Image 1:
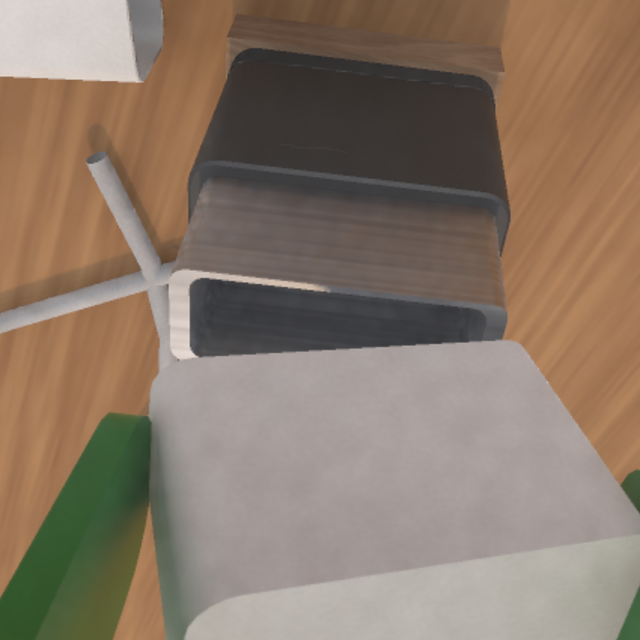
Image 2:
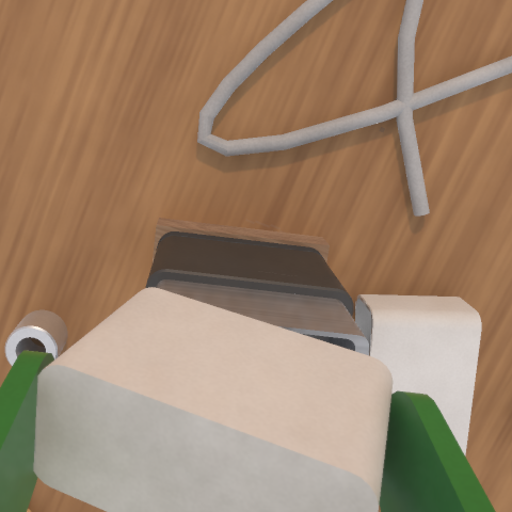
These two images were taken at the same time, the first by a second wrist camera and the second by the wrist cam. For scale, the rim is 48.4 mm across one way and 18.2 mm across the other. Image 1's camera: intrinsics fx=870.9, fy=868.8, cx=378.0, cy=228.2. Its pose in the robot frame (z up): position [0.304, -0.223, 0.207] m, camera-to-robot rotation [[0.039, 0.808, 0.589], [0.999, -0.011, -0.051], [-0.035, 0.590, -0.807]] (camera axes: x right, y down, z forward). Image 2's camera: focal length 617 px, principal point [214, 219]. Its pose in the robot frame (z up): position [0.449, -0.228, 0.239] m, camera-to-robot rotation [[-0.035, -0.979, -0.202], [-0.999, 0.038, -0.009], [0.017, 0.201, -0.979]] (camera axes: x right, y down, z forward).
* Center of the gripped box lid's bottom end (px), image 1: [344, 411]
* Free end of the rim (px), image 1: [335, 334]
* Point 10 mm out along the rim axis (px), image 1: [329, 384]
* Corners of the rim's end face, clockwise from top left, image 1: [168, 267], [511, 307], [486, 395], [170, 360]
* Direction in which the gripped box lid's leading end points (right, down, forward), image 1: [-0.30, -0.52, 0.80]
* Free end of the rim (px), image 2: [254, 363]
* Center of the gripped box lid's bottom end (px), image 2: [249, 371]
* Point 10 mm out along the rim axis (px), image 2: [258, 384]
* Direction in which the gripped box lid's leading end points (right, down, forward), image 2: [0.32, -0.24, 0.92]
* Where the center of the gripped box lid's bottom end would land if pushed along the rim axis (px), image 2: [245, 347]
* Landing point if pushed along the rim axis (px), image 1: [349, 353]
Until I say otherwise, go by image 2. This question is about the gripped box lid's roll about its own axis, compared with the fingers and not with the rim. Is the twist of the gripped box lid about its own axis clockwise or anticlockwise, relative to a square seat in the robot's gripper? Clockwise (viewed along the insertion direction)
Clockwise
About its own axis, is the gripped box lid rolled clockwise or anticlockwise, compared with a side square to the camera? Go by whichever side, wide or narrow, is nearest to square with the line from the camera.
Anticlockwise
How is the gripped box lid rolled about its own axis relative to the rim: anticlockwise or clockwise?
Clockwise
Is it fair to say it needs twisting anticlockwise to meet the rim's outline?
Yes
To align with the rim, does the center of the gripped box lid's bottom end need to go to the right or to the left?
Right
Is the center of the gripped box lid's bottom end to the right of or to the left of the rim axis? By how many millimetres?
Left, 1.4 mm
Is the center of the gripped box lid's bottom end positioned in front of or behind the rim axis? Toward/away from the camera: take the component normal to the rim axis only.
In front
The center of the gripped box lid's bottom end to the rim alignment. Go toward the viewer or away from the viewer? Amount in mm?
Away, 4.0 mm
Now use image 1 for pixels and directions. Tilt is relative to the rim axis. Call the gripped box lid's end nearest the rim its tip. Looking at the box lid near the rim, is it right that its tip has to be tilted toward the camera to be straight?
Yes
